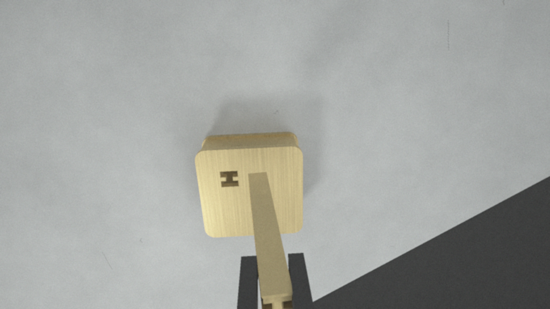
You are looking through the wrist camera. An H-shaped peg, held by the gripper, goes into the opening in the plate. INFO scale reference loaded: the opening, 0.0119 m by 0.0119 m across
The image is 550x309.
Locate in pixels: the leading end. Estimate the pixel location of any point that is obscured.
[257, 180]
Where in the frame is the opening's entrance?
[229, 179]
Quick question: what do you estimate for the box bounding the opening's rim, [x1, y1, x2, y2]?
[220, 171, 238, 187]
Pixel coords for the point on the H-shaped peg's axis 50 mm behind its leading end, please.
[266, 234]
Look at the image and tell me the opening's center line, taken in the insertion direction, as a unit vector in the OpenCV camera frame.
[-0.04, -0.38, 0.92]
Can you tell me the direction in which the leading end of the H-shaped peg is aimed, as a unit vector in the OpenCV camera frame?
[-0.12, -0.42, 0.90]
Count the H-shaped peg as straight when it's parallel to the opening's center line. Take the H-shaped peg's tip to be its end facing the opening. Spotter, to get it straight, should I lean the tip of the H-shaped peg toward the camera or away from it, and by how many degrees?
Away from the camera, 2°
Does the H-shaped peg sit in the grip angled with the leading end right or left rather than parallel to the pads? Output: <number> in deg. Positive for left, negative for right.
+5
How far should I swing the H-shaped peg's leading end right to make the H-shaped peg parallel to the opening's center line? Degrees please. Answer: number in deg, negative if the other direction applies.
+5
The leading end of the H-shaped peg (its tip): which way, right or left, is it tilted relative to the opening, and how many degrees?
Left, 5°
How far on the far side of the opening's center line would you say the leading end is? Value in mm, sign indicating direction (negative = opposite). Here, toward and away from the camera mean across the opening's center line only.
-14.8
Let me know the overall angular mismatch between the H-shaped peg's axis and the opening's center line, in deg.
6 degrees
